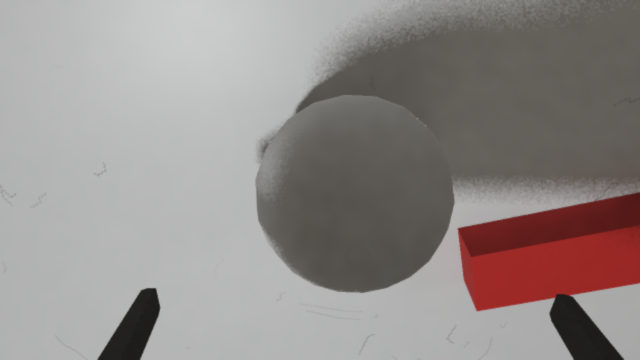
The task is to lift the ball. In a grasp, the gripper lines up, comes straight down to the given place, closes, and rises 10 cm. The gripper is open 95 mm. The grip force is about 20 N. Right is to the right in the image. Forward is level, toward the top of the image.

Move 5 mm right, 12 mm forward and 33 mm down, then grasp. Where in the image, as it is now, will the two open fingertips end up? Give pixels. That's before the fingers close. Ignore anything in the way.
(203, 187) and (528, 192)

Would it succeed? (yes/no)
yes
